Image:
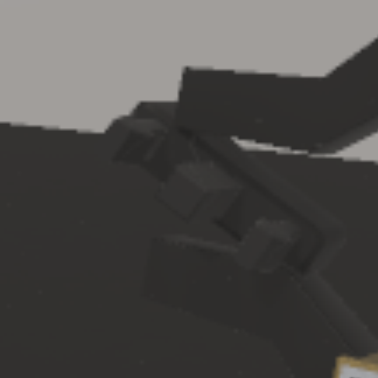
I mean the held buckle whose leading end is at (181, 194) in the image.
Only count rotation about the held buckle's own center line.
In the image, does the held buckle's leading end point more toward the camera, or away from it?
Toward
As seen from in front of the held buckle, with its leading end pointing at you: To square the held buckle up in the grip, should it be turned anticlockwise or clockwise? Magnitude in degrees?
25.4 deg anticlockwise
